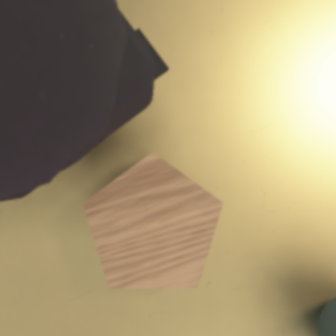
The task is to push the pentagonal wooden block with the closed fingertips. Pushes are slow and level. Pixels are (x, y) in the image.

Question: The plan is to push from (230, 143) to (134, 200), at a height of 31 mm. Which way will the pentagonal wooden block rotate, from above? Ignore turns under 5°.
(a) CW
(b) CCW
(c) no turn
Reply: b
